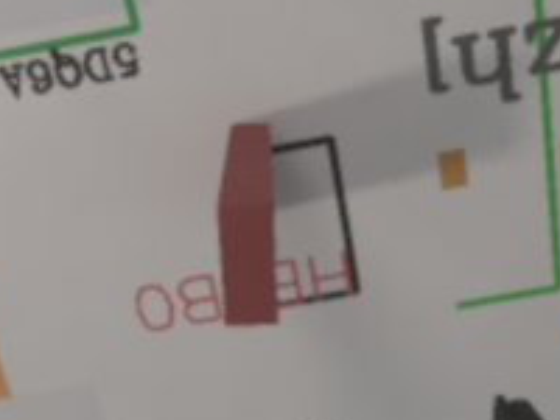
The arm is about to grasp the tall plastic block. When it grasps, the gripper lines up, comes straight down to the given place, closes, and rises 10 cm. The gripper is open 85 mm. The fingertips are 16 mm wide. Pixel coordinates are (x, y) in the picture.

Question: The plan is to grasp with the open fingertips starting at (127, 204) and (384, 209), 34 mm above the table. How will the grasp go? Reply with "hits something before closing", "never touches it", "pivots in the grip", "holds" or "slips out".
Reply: holds
